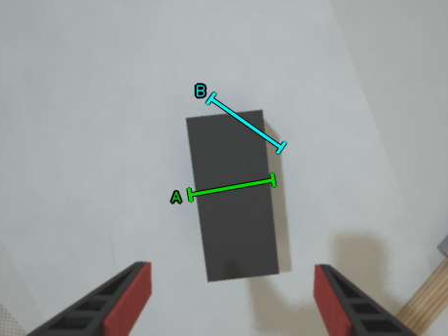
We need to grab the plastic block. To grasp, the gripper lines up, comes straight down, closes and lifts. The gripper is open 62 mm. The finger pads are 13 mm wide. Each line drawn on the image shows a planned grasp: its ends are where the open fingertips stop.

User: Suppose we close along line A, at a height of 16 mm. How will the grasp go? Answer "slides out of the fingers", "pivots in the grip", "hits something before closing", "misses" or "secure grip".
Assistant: secure grip
